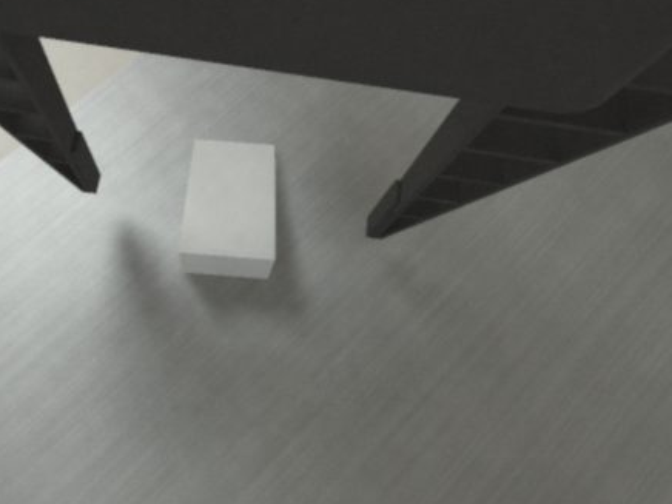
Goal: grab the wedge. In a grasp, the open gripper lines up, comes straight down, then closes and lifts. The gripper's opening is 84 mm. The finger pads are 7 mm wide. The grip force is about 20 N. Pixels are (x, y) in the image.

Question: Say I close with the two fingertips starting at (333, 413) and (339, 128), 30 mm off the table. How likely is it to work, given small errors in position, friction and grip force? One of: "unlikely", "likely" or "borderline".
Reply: unlikely
